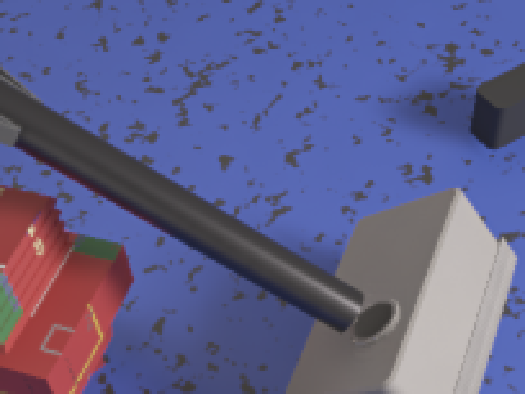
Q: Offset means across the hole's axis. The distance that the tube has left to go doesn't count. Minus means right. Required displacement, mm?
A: -3.6 mm

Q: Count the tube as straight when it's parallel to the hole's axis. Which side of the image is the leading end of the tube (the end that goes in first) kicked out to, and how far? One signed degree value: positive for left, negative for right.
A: -17.2°

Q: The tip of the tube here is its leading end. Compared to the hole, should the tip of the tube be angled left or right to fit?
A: Left.

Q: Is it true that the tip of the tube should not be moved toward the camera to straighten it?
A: Yes

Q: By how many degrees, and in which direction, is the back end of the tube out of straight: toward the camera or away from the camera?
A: 13.3°, away from the camera

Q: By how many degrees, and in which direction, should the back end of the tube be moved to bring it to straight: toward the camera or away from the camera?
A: 13.3°, toward the camera
